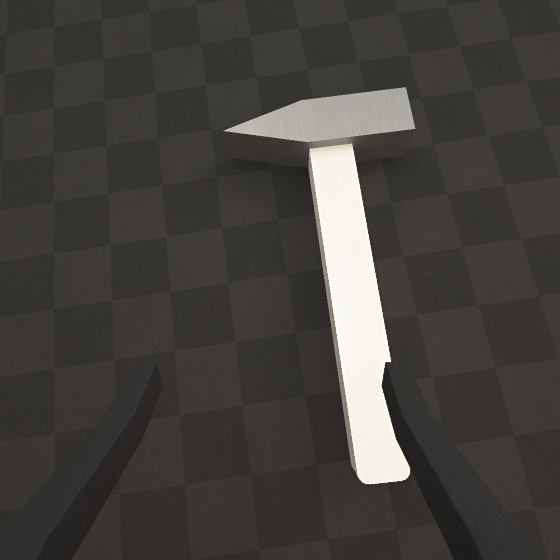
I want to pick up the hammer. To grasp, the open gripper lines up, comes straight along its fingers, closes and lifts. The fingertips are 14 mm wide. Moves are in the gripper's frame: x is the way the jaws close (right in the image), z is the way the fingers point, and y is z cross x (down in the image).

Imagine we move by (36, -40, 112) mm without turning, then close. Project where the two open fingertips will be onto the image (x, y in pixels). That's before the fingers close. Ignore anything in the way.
(262, 189) and (413, 186)

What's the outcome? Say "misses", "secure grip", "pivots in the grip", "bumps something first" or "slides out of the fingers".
misses
